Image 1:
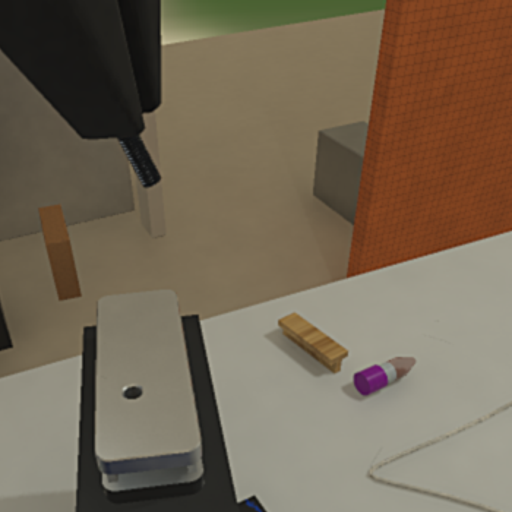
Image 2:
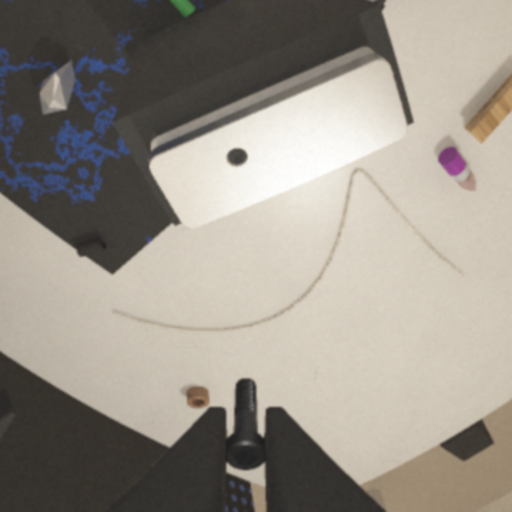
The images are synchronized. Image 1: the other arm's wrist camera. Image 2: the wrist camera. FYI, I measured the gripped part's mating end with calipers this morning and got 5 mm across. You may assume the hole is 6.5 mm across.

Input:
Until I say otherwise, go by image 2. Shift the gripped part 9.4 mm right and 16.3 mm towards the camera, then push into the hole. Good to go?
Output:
No. Swing the gripped part's back end 4.0° right and 21.2° away from the camera, pivoting on its leading end. Then make that move, and slide it straight in.

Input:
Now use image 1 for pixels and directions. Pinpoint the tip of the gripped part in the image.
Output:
(152, 182)

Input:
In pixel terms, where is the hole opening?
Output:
(132, 391)

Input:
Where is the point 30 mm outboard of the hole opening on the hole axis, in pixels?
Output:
(120, 320)

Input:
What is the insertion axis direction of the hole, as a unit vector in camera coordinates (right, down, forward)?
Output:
[0.05, 0.75, 0.66]

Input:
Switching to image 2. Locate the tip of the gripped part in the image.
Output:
(245, 385)

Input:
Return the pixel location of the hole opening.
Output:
(237, 157)

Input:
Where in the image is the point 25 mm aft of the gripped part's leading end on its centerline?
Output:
(245, 457)

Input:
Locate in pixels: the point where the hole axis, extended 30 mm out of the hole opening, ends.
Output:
(249, 206)

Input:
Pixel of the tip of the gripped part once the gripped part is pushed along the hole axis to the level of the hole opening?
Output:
(217, 202)

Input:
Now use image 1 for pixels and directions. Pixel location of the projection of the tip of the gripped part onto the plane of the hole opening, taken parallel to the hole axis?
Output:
(175, 415)
